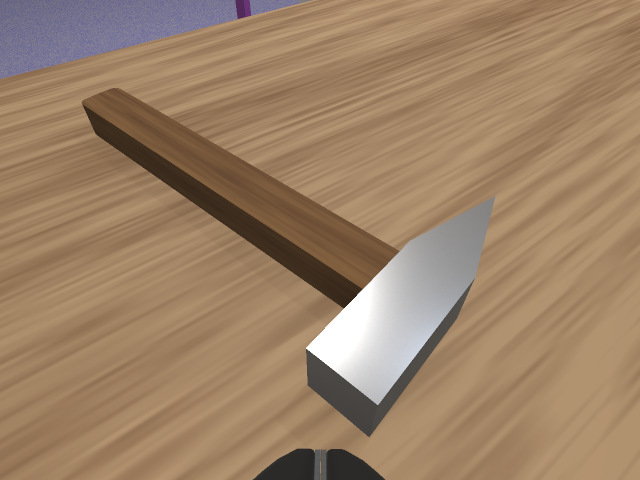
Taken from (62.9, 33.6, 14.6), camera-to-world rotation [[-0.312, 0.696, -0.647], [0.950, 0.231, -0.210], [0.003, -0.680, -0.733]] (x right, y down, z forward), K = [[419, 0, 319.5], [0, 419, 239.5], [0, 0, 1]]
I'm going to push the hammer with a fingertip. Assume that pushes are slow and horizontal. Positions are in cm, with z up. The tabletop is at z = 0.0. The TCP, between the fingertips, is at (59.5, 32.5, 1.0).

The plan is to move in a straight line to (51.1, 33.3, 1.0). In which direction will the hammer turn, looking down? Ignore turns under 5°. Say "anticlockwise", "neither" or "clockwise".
anticlockwise

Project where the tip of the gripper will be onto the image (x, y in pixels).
(399, 263)

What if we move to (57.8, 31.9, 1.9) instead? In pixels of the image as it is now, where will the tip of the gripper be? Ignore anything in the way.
(318, 392)

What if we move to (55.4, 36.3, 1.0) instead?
(461, 375)
